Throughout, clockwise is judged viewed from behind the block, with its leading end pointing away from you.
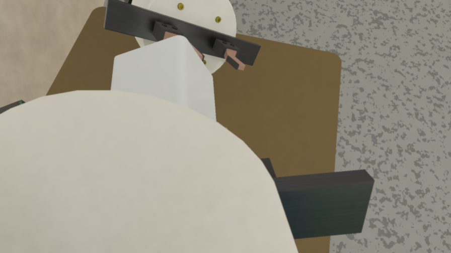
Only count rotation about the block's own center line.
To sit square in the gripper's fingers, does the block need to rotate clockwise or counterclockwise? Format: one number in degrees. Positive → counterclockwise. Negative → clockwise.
-17
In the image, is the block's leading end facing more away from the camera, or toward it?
away
